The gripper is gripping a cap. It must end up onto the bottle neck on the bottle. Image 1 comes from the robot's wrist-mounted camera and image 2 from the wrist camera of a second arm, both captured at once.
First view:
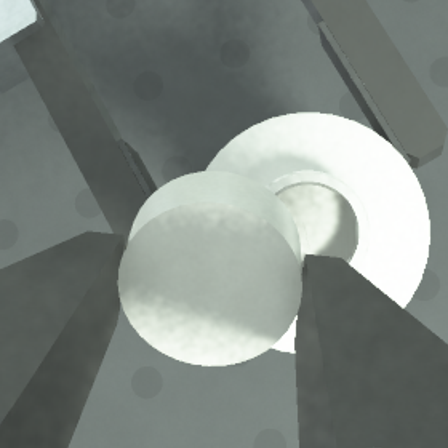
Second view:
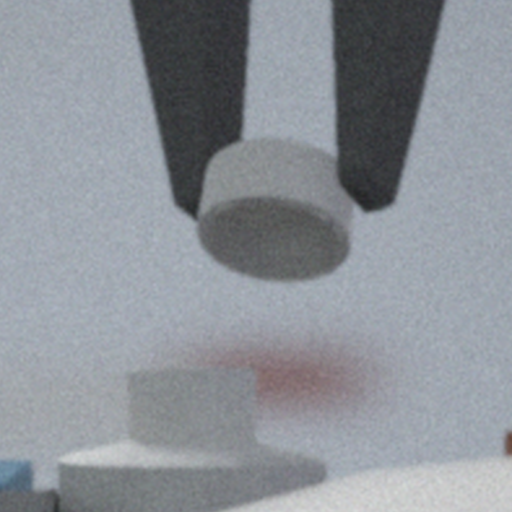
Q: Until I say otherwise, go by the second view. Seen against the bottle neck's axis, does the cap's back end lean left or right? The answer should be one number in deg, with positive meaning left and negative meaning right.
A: -8
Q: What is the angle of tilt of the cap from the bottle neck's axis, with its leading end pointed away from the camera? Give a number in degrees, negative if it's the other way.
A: -24
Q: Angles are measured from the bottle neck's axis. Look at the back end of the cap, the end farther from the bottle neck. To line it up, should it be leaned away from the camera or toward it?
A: Toward it
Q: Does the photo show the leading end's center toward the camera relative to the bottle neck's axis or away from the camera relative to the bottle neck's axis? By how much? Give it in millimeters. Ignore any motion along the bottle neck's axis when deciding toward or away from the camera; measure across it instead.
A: toward, 3 mm
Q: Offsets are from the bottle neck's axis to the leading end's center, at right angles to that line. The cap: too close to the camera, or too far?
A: Too close
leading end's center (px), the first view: (215, 250)
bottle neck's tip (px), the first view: (307, 232)
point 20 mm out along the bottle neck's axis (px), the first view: (307, 232)
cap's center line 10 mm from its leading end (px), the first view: (210, 281)
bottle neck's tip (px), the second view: (191, 369)
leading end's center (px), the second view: (273, 242)
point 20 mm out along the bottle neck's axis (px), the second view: (190, 249)
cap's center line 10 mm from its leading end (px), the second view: (279, 193)
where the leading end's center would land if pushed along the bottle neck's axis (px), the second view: (275, 368)
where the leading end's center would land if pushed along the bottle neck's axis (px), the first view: (226, 248)
